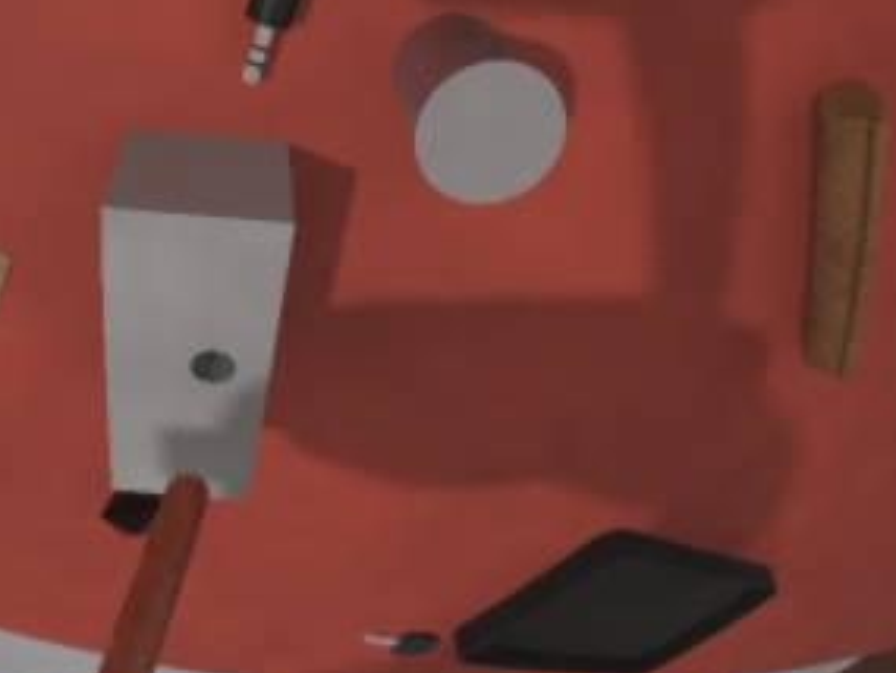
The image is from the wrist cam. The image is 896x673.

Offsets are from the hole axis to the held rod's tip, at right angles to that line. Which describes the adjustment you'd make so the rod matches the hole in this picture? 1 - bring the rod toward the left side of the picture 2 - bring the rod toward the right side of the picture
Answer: 2
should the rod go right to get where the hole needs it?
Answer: yes
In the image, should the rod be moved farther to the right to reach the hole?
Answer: Yes
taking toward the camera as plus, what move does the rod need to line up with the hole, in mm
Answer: -3 mm
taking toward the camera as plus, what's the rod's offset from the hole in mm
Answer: +3 mm
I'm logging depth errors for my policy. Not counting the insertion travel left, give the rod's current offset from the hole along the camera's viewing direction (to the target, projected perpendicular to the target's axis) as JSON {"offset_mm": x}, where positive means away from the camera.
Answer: {"offset_mm": -3}
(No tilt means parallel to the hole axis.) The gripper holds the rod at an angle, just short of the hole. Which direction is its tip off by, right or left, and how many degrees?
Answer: Right, 12 degrees
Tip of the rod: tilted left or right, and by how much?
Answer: Right by 12°
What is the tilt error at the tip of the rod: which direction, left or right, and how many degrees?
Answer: Right, 12°
